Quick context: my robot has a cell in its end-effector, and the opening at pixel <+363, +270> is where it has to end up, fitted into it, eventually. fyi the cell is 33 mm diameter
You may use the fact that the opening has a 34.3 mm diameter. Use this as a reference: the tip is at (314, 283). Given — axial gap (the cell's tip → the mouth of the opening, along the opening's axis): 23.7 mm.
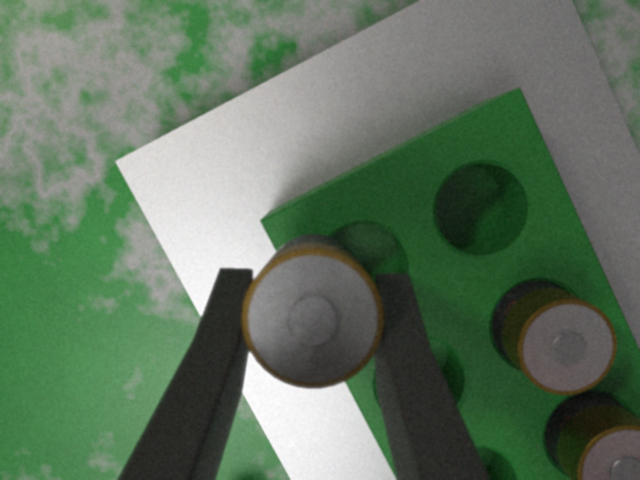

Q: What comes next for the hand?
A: Swing the cell's tail end 4 deg toward the bottom of the picture, pivoting on its tip. Move the cell 18 mm right. Then push it straight in.
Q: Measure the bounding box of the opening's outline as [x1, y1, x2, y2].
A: [318, 224, 409, 314]
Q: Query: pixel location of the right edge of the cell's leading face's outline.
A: (363, 283)
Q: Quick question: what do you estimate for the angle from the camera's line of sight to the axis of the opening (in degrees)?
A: 11
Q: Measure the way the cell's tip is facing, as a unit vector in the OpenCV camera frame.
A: [0.00, -0.06, 1.00]
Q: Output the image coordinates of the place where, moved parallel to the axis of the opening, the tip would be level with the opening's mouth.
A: (314, 270)
